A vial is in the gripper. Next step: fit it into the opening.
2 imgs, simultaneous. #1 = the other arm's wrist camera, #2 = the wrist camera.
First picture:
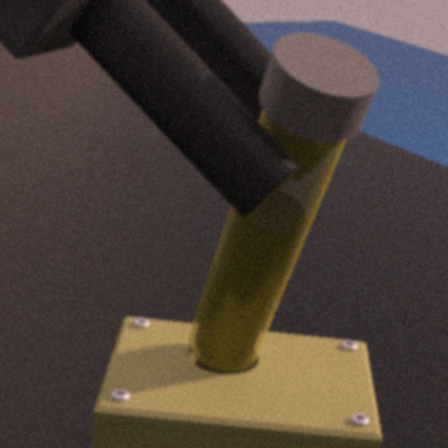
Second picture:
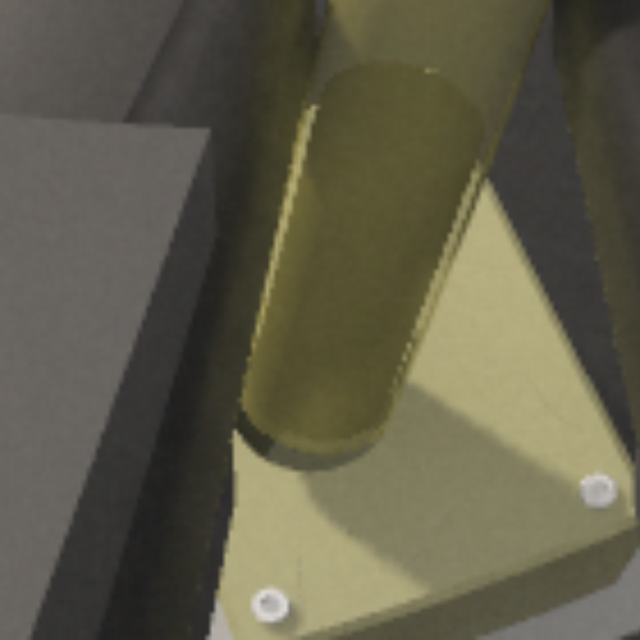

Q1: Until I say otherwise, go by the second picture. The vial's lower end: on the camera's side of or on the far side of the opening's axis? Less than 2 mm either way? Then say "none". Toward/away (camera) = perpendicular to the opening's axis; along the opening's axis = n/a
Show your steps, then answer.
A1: The second picture: lower end at (315, 393), opening at (310, 397)
The first picture: lower end at (222, 347), opening at (223, 356)
Let g be the gap along the axis, d the offset away from the second picture's camera, and s the offset to the right in the second picture
s ≈ 0.7 mm
In the second picture it looks 0.5 mm out along the axis: 0.32 g + 0.95 d - 0.01 s = 0.5
In the first picture it looks 2.4 mm out along the axis: 0.87 g - 0.06 d - 0.48 s = 2.4
Solving: g = 3.1 mm, d = -0.5 mm
Answer: none
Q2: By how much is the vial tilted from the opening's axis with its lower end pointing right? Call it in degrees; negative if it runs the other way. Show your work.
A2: Lower end at (315, 393)
50 mm back along its center line: (403, 111)
If it were straight, that would be at (275, 221)
The difference has a component of 154.4 px right
At about 10.94 px/mm, that's 154.4 / 10.94 = 14.1 mm
Its upper end leans asin(14.1 / 50) = 16° that way, so its lower end points left
Answer: -16
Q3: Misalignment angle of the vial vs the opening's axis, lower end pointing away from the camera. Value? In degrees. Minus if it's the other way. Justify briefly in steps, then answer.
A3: Lower end at (315, 393)
50 mm back along its center line: (403, 111)
If it were straight, that would be at (275, 221)
The difference has a component of 98.1 px away from the camera
At about 9.45 px/mm, that's 98.1 / 9.45 = 10.4 mm
Its upper end leans asin(10.4 / 50) = 12° that way, so its lower end points towards the camera
Answer: -12
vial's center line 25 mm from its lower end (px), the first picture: (246, 282)
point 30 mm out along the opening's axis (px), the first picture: (234, 255)
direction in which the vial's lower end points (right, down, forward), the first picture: [-0.29, 0.67, 0.69]
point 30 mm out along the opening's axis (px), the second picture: (288, 311)
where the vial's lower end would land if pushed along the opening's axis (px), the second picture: (317, 400)
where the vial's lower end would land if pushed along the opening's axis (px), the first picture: (221, 357)
